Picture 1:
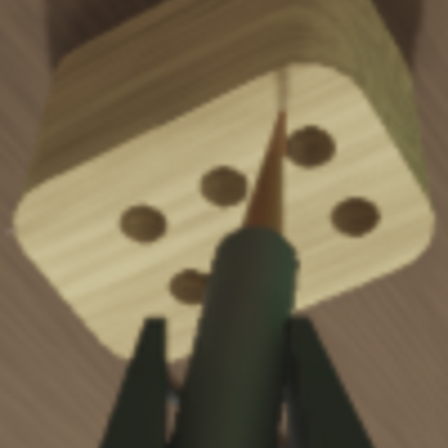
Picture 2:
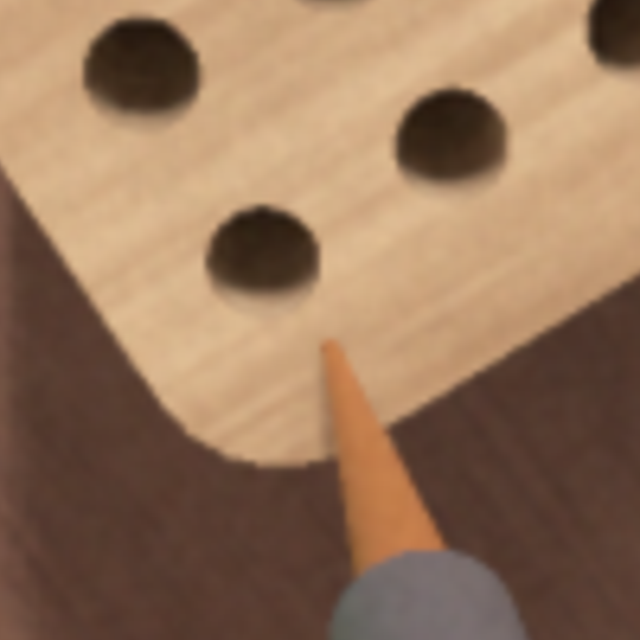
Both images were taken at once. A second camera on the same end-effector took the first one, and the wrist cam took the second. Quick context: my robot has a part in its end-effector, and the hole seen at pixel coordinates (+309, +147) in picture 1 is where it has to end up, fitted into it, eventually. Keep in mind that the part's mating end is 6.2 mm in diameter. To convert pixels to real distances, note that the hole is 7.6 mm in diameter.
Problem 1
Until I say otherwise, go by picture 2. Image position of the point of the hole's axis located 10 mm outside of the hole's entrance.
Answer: x=265, y=298

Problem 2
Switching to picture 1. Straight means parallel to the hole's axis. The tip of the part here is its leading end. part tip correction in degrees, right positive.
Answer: -4

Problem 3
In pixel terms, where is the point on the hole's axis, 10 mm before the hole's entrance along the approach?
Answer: x=311, y=187

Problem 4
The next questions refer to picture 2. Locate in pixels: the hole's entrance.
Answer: x=263, y=262

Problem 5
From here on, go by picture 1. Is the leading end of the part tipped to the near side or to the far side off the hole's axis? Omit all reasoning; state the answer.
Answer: far side

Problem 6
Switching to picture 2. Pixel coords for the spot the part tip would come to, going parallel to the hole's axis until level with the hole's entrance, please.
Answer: x=330, y=345

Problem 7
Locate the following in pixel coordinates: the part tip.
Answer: x=330, y=346

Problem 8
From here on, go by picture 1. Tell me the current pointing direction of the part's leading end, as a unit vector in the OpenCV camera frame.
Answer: [0.14, -0.49, 0.86]

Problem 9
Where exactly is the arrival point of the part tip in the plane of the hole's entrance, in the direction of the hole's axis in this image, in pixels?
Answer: x=282, y=113

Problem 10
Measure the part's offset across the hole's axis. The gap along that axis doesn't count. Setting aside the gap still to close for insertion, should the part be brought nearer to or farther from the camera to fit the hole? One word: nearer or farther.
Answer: farther

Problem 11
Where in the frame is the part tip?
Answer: x=282, y=114

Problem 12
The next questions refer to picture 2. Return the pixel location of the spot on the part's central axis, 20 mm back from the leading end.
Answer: x=370, y=470

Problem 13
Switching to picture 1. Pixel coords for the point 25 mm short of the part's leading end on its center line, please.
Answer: x=267, y=196

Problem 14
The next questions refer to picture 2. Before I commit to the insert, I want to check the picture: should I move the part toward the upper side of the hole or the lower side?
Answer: Move it toward the upper side in the picture.

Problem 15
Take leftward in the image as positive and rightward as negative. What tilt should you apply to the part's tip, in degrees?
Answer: -5°

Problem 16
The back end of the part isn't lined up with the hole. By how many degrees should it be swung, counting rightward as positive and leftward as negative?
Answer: -5°
